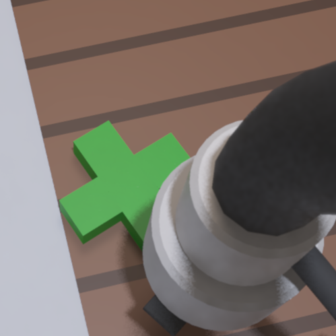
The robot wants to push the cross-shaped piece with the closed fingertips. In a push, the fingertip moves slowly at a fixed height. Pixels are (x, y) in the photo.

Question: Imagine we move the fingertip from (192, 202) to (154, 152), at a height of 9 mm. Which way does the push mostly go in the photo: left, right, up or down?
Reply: up

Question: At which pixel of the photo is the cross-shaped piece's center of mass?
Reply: (127, 188)

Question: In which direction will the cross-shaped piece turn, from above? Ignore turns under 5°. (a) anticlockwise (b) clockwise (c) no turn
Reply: a
